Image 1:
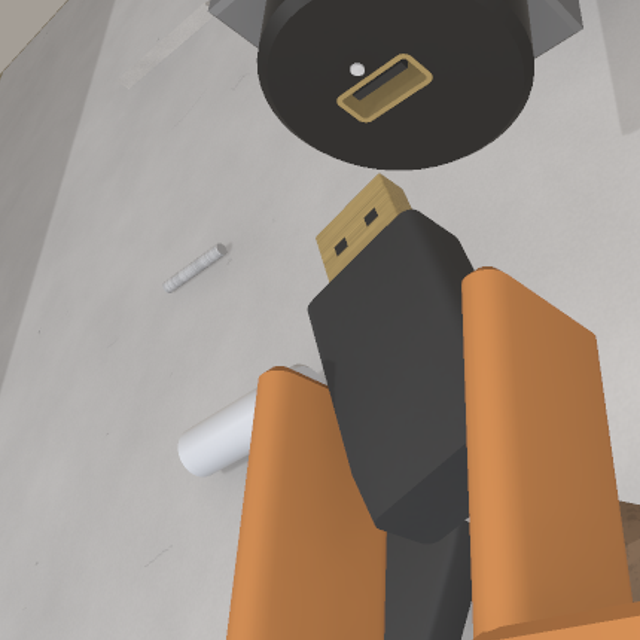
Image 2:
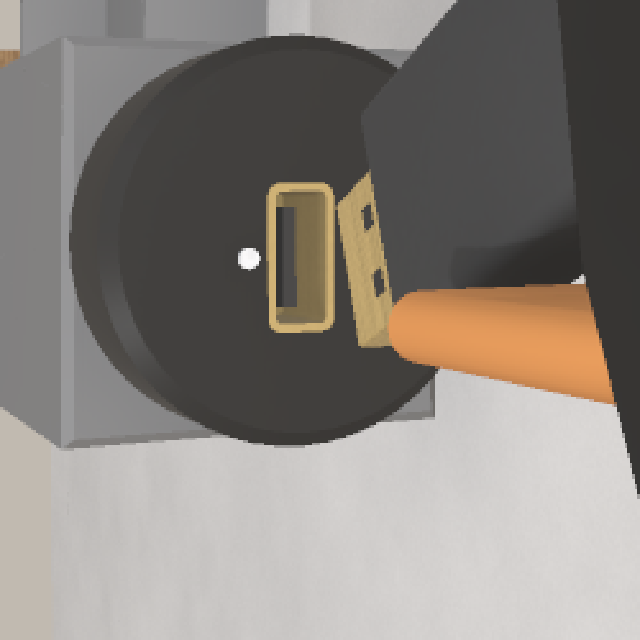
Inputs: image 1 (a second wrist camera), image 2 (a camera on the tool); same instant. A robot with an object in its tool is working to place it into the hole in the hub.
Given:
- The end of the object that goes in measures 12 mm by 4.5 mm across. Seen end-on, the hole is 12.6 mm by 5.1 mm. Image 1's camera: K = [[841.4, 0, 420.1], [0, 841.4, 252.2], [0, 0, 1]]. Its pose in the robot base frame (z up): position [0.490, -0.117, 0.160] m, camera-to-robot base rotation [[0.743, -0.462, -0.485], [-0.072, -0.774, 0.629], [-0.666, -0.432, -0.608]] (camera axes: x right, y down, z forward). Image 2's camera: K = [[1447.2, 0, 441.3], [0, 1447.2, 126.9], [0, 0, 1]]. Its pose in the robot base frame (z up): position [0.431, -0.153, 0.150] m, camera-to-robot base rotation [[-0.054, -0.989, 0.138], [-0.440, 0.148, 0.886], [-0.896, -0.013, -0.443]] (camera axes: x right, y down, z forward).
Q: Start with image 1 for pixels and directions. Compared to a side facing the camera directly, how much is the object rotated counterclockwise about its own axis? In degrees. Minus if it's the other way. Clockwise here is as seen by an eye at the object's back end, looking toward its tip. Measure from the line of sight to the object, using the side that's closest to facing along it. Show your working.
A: Across its tip, its midline runs from [327, 245] to [391, 180]
Square to the camera, that would run from [313, 230] to [403, 195]
So it's rolled about 30° counterclockwise
=> 30

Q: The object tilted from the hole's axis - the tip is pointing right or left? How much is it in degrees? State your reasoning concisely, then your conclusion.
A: Tip at [358, 213]
30 mm back along its center line: [426, 387]
If it were straight, that would be at [346, 438]
The difference has a component of 76.3 px right
At about 9.81 px/mm, that's 76.3 / 9.81 = 7.8 mm
Its back end leans asin(7.8 / 30) = 15° that way, so its tip points left
=> left, 15 deg

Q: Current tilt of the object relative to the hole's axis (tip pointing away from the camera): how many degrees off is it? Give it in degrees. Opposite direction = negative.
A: 16

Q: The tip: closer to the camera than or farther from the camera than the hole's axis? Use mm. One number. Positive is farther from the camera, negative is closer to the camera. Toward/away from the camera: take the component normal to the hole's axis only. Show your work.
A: Image 1: tip at [358, 213], hole at [383, 89]
Image 2: tip at [372, 274], hole at [301, 257]
Let g be the gap along the axis, d the offset away from image 1's camera, and s the offset to the right in image 1
s ≈ -2.6 mm
In image 1 it looks 15.4 mm out along the axis: 0.69 g + 0.72 d + 0.01 s = 15.4
In image 2 it looks 0.9 mm across the axis (down is positive): 0.65 d - 0.76 s = 0.9
Solving: g = 24.1 mm, d = -1.7 mm
=> -1.7

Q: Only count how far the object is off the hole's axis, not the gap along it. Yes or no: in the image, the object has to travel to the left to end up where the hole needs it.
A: No

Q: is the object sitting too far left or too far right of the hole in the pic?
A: too far left
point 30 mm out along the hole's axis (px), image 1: [377, 260]
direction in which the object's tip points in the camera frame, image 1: [-0.28, -0.61, 0.74]
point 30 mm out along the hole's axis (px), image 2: [440, 267]
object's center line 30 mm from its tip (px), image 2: [548, 112]
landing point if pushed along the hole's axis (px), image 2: [271, 264]
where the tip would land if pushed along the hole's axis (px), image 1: [365, 79]
